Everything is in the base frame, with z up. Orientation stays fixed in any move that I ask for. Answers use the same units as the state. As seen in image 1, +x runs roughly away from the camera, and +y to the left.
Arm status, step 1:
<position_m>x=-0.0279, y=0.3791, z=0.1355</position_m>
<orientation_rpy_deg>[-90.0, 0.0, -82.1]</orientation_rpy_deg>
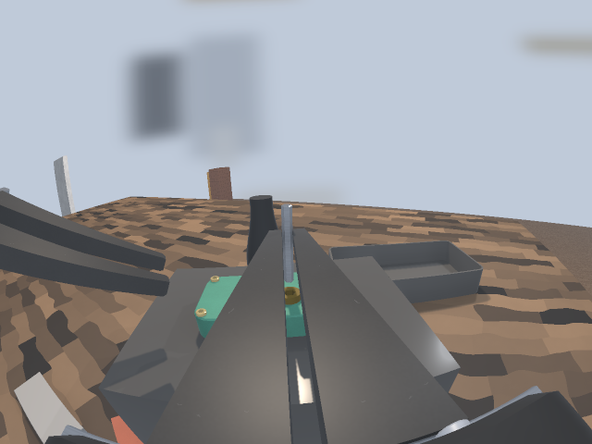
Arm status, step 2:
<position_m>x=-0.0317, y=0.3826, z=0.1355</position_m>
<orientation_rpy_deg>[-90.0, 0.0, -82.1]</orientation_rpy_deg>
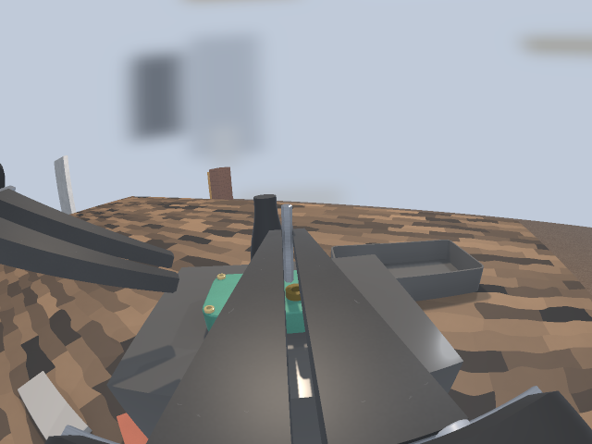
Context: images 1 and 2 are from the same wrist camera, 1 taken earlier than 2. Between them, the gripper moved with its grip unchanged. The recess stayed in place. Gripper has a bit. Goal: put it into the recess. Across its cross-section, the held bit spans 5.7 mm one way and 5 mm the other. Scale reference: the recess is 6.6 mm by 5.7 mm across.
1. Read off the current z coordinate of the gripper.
0.1355 m
